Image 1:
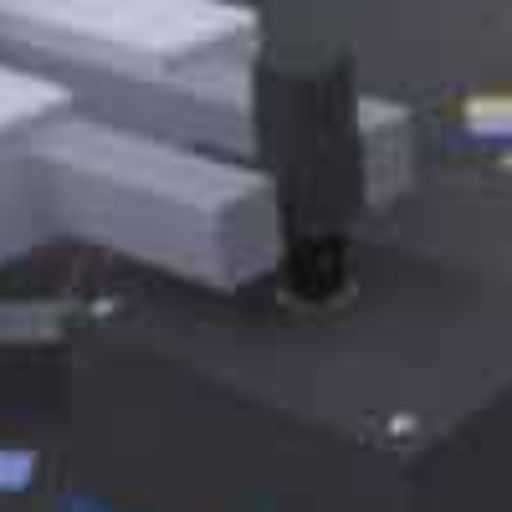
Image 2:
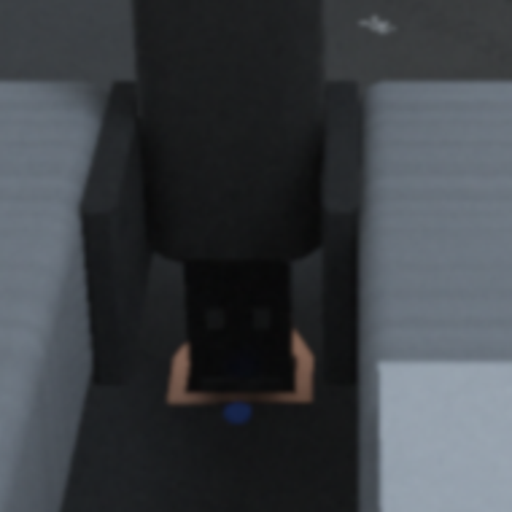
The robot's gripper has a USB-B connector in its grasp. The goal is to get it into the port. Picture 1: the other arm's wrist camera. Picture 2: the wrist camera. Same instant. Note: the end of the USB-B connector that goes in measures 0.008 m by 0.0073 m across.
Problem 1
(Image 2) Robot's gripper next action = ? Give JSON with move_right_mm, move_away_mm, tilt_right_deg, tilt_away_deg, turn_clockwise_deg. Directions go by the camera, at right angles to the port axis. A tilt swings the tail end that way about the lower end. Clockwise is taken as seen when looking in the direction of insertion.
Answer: {"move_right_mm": 0.0, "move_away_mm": 0.0, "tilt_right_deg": 0, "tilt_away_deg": 0, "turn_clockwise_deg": 0}
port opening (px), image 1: (319, 292)
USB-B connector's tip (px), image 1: (318, 286)
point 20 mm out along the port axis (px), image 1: (310, 175)
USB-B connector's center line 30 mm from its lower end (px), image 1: (304, 107)
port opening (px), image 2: (242, 364)
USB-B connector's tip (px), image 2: (242, 353)
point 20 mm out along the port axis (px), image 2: (234, 141)
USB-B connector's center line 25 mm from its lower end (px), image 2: (232, 68)
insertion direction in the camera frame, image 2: [0.00, 0.88, 0.48]
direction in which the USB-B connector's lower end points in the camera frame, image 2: [0.00, 0.88, 0.48]
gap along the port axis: 1.0 mm
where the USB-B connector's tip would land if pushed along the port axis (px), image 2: (243, 364)
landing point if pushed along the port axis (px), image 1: (319, 292)
